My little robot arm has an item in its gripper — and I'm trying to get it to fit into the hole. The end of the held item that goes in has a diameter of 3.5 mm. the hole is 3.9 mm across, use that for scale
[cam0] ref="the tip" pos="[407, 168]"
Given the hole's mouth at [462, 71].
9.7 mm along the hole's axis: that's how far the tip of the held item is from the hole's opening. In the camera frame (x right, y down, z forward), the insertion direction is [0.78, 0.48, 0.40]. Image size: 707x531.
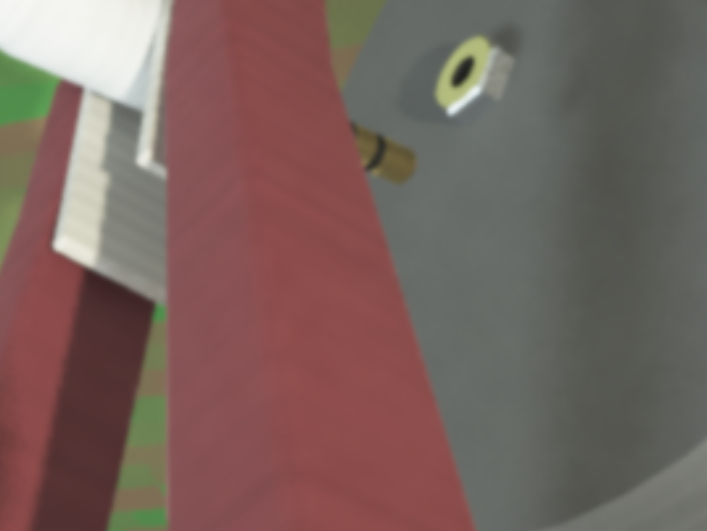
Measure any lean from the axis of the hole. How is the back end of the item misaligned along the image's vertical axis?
Tilted down
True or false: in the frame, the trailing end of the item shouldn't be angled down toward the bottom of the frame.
True
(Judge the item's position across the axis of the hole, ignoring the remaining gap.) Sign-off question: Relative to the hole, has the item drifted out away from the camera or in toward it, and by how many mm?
In toward the camera, 20 mm
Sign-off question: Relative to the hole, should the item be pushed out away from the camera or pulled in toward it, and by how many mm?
Out away from the camera, 20 mm
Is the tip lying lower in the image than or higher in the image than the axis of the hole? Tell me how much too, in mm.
Lower, 11 mm
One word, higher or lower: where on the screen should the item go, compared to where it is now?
higher
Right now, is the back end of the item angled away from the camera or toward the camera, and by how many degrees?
Toward the camera, 9.5 degrees
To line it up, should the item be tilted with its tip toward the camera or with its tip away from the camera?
Tilt it 9.5° with its tip toward the camera.
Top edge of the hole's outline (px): [472, 55]
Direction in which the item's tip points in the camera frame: [0.75, 0.37, 0.54]
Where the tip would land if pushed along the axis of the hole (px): [486, 215]
